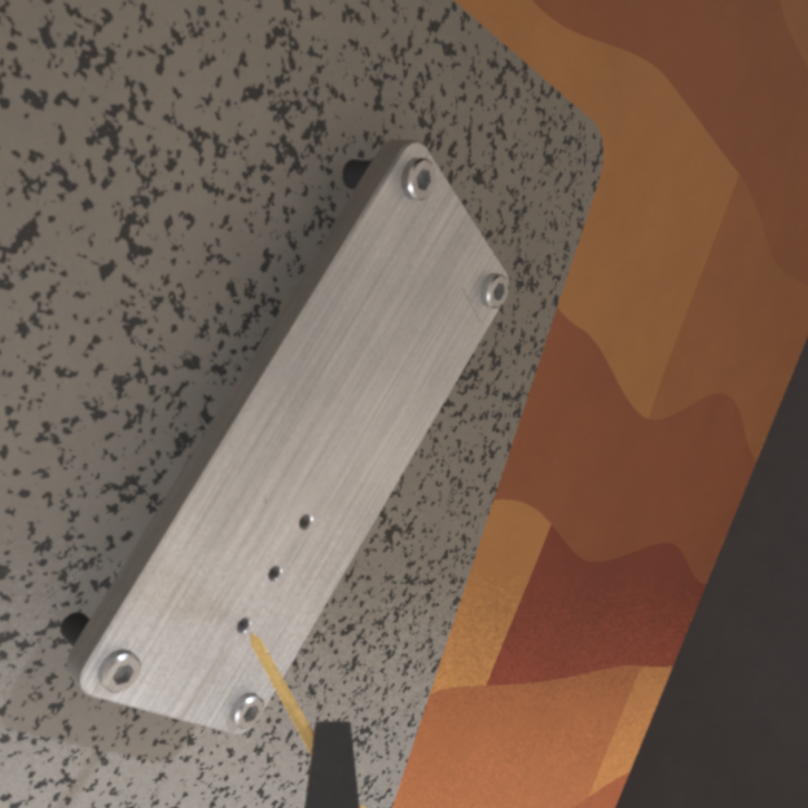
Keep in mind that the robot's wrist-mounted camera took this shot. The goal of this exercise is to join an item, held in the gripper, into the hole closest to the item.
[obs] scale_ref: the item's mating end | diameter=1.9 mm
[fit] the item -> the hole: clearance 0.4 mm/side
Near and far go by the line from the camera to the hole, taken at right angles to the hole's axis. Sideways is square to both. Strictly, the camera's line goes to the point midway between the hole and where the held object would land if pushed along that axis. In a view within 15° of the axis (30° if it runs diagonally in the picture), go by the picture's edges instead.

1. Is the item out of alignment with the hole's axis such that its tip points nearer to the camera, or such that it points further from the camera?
Further

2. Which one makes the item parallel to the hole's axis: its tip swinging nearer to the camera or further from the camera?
Nearer

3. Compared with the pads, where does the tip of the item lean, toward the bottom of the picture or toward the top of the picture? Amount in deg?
7° up

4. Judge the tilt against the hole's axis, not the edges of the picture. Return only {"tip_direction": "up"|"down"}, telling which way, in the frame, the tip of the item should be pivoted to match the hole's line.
{"tip_direction": "down"}

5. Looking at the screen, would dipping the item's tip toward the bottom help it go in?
Yes

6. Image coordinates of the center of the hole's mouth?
(244, 625)

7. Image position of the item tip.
(250, 633)

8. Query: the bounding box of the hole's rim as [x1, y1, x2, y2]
[237, 618, 250, 632]

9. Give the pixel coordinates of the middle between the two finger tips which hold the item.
(333, 743)

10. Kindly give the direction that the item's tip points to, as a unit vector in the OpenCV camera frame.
[-0.39, -0.39, 0.84]

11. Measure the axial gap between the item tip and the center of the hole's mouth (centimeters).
0.3

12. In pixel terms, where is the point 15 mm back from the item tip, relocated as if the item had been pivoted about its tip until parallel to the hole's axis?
(305, 674)

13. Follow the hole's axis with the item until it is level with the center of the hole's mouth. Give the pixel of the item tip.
(241, 625)
